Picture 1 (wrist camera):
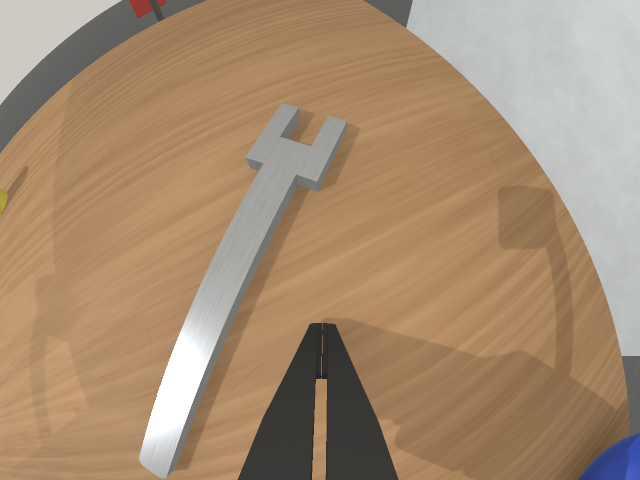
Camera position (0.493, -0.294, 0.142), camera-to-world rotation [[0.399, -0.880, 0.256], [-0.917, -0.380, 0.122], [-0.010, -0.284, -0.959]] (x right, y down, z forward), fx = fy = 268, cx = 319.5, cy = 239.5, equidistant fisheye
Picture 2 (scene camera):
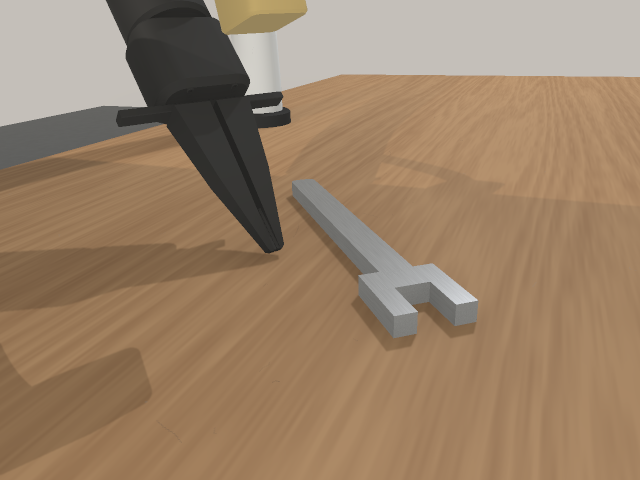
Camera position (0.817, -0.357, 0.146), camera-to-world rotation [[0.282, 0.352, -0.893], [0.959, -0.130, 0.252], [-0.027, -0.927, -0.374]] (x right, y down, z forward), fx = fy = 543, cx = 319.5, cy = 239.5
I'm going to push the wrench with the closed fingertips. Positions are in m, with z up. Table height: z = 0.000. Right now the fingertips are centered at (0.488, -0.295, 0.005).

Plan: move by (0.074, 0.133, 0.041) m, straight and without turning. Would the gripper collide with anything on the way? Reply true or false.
false

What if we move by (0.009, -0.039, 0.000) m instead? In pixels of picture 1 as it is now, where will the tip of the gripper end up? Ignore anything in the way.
(398, 338)
